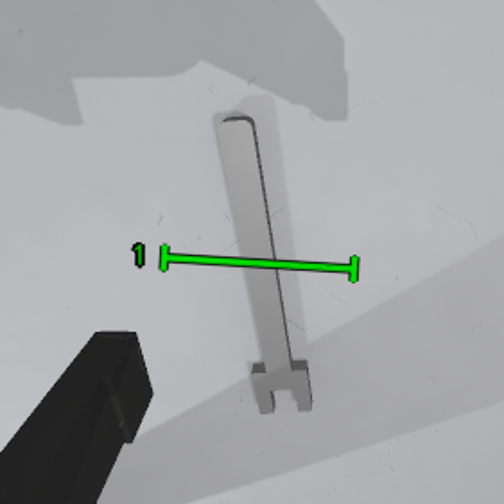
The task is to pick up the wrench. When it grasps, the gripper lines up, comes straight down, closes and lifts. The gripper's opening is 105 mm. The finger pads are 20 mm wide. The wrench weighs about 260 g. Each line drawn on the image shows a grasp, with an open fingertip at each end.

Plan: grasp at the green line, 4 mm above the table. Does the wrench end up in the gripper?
Yes.
